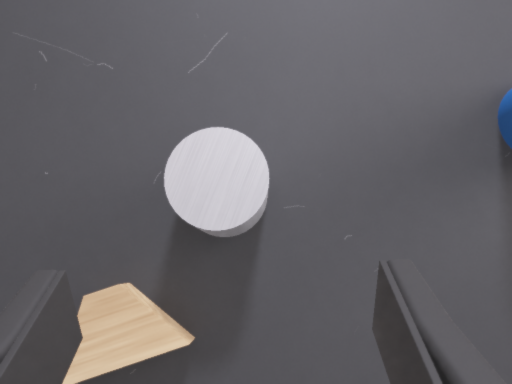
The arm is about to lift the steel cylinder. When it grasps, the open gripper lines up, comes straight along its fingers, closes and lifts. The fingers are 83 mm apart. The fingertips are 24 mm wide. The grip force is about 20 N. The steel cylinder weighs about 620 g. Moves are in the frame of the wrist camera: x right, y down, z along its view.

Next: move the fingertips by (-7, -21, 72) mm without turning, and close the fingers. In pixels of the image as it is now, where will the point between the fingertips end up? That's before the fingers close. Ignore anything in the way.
(221, 212)

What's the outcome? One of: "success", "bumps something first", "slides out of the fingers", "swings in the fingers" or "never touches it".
slides out of the fingers

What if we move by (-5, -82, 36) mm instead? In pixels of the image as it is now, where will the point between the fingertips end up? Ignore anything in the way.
(217, 44)

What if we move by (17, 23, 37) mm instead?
(278, 340)

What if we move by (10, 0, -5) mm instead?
(259, 305)

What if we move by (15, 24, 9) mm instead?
(277, 376)

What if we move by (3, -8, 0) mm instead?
(235, 269)
